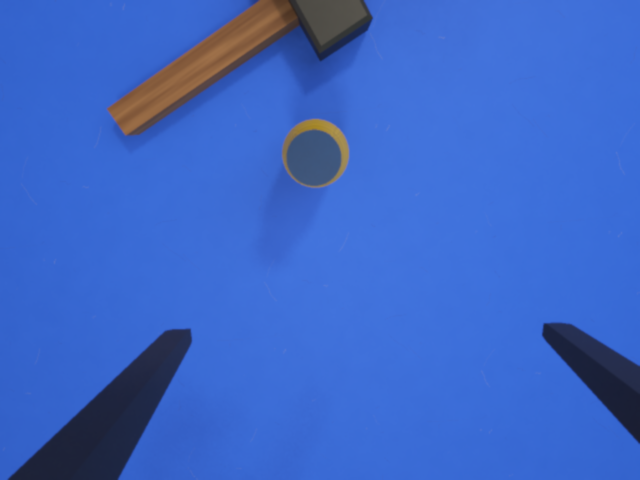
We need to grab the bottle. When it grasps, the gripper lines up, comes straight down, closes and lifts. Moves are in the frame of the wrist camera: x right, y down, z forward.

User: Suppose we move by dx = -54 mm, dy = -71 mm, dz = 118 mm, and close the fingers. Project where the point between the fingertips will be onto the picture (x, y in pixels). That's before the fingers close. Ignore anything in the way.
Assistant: (246, 159)

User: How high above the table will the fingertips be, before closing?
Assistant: 95 mm

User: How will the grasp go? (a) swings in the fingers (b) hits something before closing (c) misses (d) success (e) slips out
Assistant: b

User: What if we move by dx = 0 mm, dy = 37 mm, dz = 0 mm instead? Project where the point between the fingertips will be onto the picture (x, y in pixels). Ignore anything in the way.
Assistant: (365, 467)

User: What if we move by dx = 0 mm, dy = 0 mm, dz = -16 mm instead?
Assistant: (373, 347)
